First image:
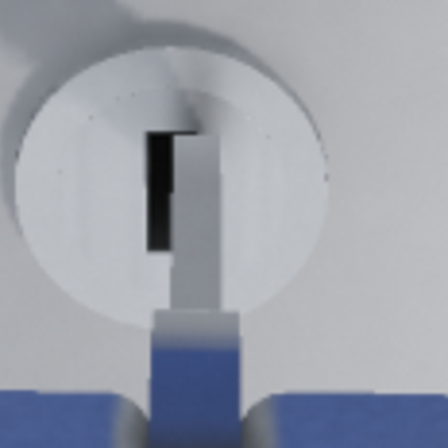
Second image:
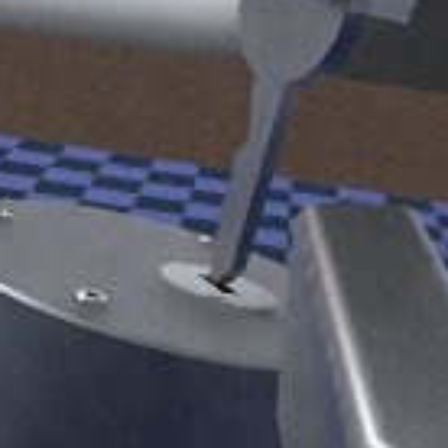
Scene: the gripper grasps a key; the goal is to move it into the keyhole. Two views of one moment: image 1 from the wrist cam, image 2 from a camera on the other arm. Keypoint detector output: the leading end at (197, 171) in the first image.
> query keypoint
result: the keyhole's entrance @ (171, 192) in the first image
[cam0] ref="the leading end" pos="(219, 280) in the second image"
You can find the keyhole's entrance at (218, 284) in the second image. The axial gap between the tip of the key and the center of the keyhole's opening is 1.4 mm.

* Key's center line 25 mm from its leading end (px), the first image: (195, 390)
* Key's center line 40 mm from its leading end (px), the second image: (294, 25)
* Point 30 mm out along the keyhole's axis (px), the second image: (273, 98)
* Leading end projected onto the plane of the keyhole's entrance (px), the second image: (216, 288)
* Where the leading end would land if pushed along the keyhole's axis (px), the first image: (197, 161)

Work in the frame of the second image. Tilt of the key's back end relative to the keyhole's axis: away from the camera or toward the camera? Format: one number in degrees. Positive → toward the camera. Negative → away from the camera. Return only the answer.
0

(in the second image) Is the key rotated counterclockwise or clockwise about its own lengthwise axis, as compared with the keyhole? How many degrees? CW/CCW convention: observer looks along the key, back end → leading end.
0°

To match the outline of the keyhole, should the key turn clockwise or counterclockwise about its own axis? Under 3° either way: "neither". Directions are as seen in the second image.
neither

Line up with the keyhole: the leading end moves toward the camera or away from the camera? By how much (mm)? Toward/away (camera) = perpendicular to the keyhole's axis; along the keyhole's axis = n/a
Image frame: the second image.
Away, 2.5 mm
